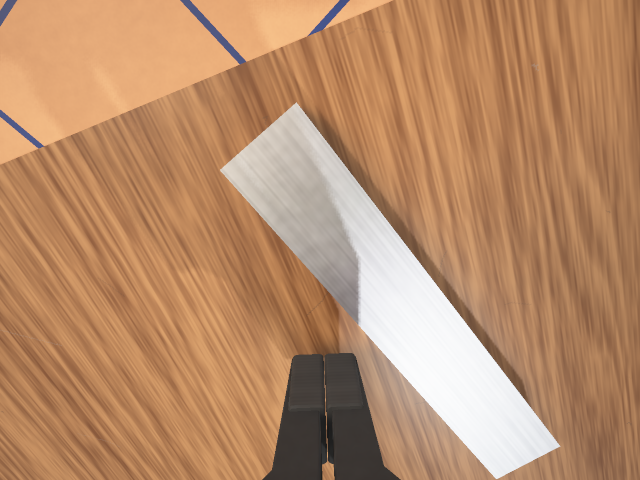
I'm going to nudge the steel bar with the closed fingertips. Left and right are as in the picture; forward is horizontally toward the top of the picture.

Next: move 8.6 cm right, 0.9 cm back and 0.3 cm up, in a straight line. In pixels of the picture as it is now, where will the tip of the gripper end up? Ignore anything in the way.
(587, 405)

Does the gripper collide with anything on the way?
Yes.
